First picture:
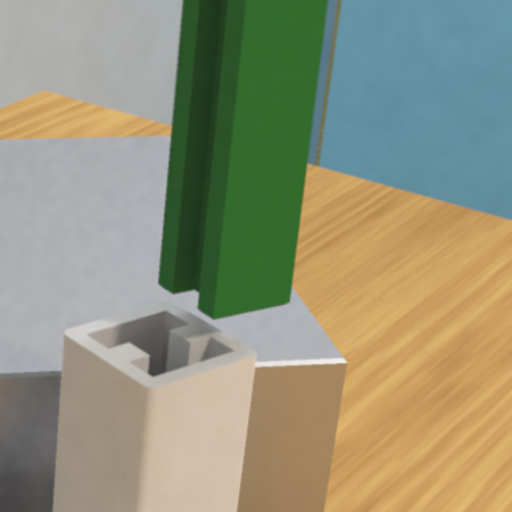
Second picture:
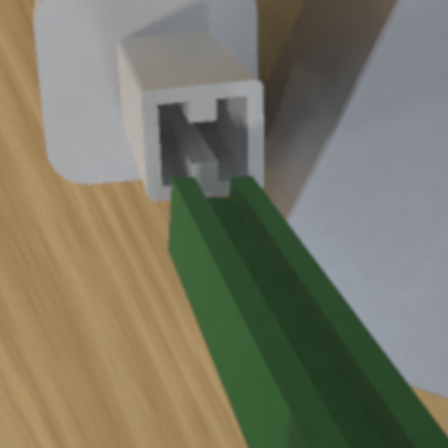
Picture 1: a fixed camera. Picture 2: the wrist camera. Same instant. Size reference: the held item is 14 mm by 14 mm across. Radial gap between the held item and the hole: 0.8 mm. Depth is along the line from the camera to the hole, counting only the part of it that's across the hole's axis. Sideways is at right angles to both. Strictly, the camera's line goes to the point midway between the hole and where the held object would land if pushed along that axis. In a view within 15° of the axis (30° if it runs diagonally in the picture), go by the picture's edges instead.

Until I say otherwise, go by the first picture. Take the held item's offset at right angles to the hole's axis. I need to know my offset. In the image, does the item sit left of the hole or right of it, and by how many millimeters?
Right of it, 8.5 mm
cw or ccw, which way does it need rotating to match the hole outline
ccw
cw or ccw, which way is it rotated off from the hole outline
cw
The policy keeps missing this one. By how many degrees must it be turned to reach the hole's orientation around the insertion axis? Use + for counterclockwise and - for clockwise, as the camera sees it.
6°
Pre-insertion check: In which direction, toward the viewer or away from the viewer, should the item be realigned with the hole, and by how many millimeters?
Toward the viewer, 7.5 mm
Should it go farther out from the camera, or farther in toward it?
Farther in toward the camera, 7.5 mm.
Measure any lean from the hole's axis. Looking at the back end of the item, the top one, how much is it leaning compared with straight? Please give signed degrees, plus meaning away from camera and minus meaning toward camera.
+2°
